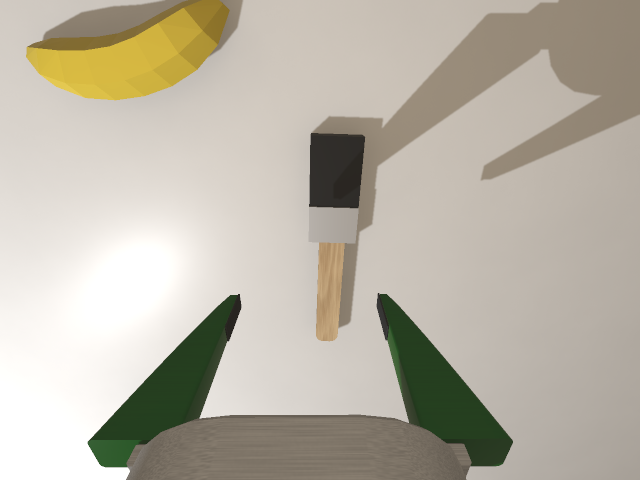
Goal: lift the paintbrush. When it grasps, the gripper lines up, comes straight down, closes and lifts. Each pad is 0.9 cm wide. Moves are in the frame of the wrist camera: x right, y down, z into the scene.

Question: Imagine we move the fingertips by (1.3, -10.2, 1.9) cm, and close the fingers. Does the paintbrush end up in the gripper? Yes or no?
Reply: No

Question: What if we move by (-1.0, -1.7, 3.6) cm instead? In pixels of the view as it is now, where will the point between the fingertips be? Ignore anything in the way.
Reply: (295, 263)

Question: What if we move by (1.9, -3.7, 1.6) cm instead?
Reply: (341, 232)

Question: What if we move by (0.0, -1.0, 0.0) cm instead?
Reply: (308, 281)
